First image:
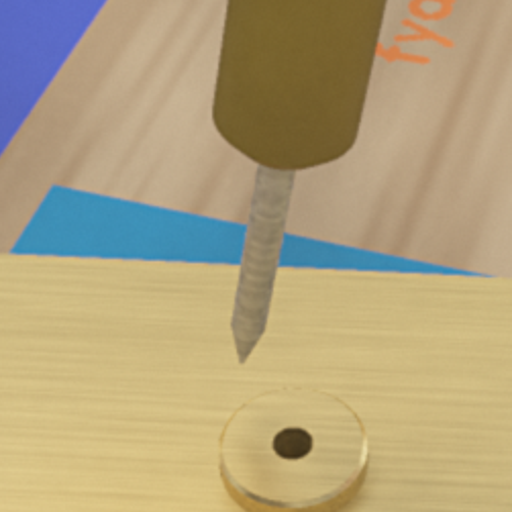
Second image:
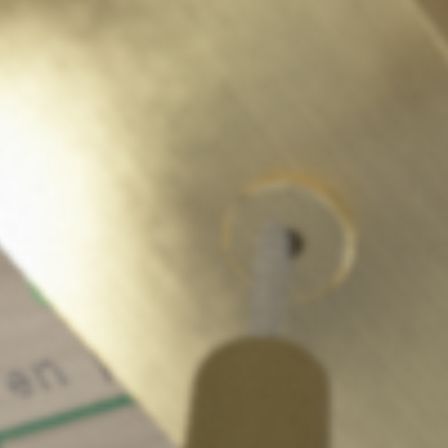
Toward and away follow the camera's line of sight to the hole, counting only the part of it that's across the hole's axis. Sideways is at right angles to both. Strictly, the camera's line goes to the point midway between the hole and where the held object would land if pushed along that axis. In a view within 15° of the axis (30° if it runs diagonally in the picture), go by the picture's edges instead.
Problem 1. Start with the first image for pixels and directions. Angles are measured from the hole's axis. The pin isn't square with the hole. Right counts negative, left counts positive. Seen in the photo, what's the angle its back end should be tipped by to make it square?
11°
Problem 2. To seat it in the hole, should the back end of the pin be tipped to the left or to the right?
left
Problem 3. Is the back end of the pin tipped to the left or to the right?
right
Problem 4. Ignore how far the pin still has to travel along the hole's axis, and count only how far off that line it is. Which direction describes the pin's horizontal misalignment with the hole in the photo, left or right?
Left
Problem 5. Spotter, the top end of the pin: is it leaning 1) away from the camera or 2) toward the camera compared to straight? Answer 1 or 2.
1
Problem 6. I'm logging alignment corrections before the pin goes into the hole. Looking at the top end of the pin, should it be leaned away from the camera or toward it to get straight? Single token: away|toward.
toward
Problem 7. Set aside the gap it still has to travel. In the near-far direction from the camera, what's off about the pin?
It's too far from the camera.
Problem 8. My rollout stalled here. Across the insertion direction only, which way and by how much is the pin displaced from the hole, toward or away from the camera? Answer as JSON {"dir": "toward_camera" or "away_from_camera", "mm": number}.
{"dir": "away_from_camera", "mm": 4.9}
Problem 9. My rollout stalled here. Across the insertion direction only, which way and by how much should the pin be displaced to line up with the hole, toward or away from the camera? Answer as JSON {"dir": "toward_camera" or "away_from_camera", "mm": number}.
{"dir": "toward_camera", "mm": 4.9}
